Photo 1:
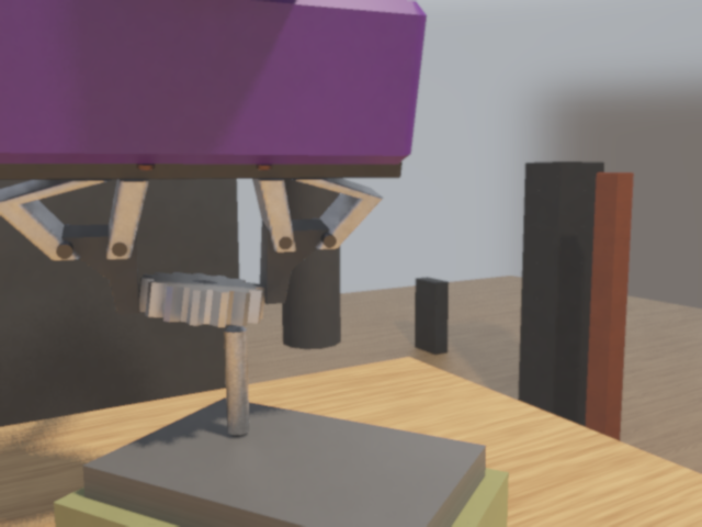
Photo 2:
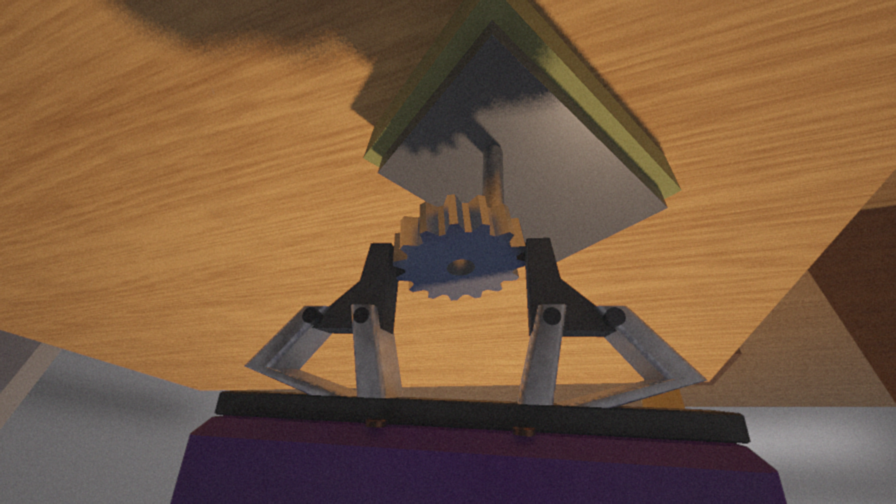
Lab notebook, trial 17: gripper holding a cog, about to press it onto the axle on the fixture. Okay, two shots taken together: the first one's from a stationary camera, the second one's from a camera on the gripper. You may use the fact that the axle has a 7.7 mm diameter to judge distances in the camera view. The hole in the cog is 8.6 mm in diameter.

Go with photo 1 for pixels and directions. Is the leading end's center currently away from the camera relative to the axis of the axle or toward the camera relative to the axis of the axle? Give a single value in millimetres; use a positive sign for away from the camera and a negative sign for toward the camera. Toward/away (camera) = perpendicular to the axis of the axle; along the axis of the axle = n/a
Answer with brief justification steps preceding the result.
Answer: Photo 1: leading end at [201, 313], axle at [235, 325]
Photo 2: leading end at [458, 240], axle at [493, 226]
Let g be the gap along the axis, d the offset away from photo 1's camera, and s the offset to the right in photo 1
s ≈ -11.1 mm
In photo 1 it looks 4.5 mm out along the axis: 0.98 g + 0.22 d + 0.01 s = 4.5
In photo 2 it looks 4.4 mm out along the axis: 0.76 g - 0.65 d + 0.07 s = 4.4
Solving: g = 5.1 mm, d = -2.0 mm
Answer: -2.0
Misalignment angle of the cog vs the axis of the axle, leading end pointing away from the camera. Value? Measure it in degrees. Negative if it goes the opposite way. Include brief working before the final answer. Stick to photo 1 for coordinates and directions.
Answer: If it were straight, the cog would be seen about 79° from end-on
It's seen about 79° from end-on
Its rear end leans 79 - 79 = 0°
Answer: 0
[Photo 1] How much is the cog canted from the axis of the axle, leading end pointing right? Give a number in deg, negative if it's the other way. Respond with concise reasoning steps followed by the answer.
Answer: Leading end at [201, 313]
10 mm back along its center line: [204, 283]
If it were straight, that would be at [200, 283]
The difference has a component of 4.2 px right
At about 3.1 px/mm, that's 4.2 / 3.1 = 1.4 mm
Its rear end leans asin(1.4 / 10) = 8° that way, so its leading end points left
Answer: -8
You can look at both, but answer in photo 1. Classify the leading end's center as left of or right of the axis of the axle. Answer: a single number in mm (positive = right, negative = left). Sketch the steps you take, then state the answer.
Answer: Leading end at [201, 313], axle at [235, 325]
Gap along the axis ≈ 5.1 mm
Pushed straight on, it lands at [201, 328]
Its miss has a component of 33.6 px left
Scale that way ≈ 3.04 px/mm
Offset = 33.6 / 3.04 = 11.1 mm
Answer: -11.1
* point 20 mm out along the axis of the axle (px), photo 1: [233, 267]
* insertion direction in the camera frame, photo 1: [0.00, 0.99, 0.13]
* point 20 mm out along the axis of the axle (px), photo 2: [493, 279]
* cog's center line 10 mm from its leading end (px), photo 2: [460, 266]
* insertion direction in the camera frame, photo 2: [0.07, -0.80, 0.59]
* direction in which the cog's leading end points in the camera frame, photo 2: [-0.06, -0.80, 0.60]
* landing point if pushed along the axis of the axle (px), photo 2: [459, 228]
